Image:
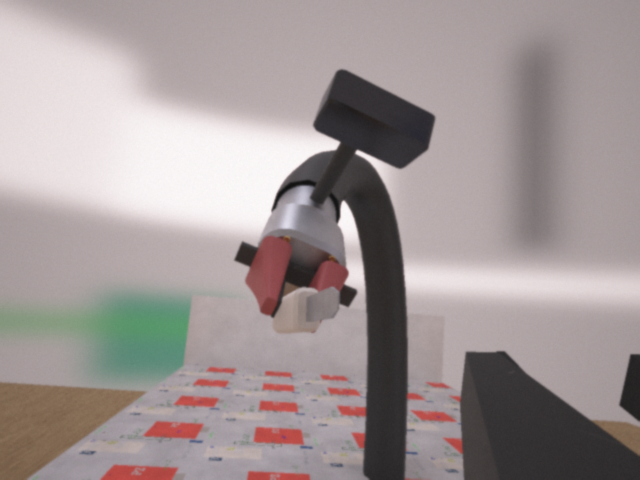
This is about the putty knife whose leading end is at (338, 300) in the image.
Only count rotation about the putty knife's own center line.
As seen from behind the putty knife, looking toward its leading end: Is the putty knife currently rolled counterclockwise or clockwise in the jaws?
clockwise
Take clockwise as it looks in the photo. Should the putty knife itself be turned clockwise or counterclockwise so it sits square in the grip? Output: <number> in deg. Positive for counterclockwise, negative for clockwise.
-18.7
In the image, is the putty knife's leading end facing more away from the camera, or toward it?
toward
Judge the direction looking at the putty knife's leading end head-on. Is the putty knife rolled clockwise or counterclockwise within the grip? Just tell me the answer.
counterclockwise
